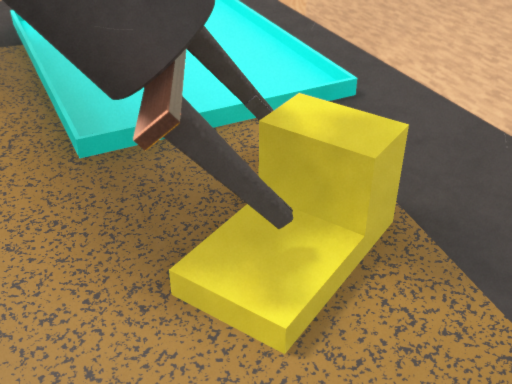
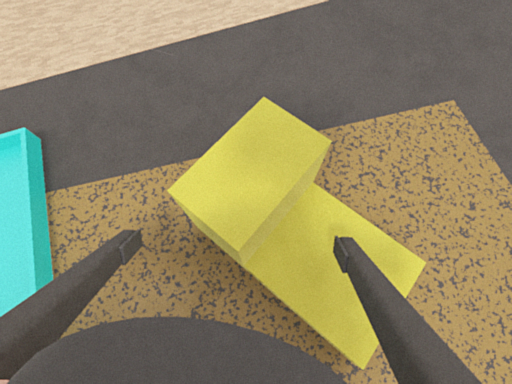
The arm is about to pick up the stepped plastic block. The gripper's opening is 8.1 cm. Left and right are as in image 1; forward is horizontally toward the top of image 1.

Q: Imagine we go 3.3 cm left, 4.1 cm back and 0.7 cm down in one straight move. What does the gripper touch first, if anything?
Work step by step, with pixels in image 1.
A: Path of the gripper's tip: (276, 162) to (198, 228)
Height above the table: 3.0 cm to 2.3 cm
Nothing is in the way.
Answer: Nothing
